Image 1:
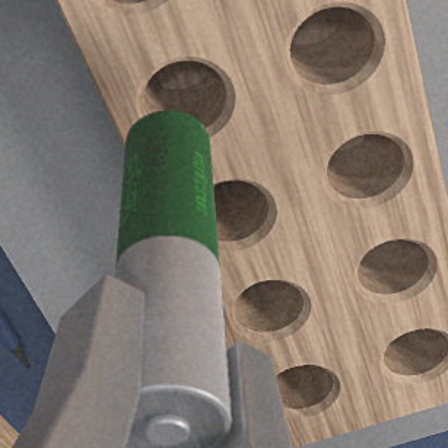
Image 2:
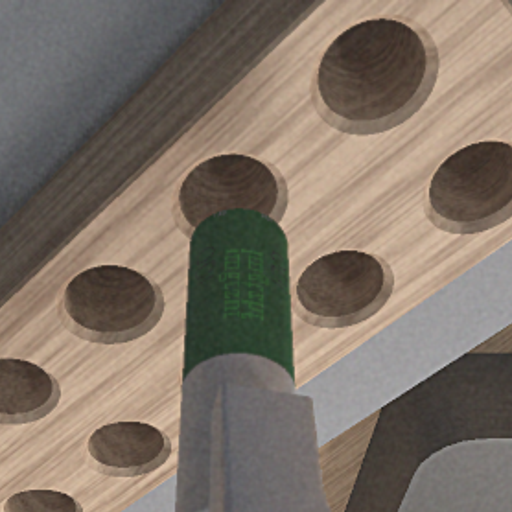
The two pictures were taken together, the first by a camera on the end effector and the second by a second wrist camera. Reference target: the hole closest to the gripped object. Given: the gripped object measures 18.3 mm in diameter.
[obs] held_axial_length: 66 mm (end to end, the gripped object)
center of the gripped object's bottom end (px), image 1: (167, 143)
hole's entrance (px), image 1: (185, 101)
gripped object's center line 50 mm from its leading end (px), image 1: (167, 337)
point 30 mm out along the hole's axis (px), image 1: (199, 171)
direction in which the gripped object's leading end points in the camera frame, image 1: [0.00, -0.57, 0.82]
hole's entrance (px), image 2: (229, 202)
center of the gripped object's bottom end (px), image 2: (238, 247)
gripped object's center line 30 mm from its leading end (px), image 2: (238, 364)
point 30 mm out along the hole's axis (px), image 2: (248, 303)
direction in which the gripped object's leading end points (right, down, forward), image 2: [0.00, -0.77, 0.64]
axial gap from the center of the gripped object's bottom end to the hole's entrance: 21 mm
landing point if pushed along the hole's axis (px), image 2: (225, 178)
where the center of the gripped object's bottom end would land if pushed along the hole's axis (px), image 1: (161, 96)

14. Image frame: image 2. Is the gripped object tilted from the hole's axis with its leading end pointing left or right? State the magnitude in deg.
right, 7.0°

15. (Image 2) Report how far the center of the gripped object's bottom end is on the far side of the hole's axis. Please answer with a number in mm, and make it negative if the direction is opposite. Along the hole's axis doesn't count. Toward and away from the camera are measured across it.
-6

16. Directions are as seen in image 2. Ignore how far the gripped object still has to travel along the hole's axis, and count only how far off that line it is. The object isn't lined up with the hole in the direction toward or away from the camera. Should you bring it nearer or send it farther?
Farther

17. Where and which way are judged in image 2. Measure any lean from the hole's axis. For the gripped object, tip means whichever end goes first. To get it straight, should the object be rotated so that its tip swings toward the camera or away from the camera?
Toward the camera

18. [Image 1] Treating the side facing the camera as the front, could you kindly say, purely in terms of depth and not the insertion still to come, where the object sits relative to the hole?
In front of it

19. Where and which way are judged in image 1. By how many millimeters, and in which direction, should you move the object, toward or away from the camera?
3 mm away from the camera
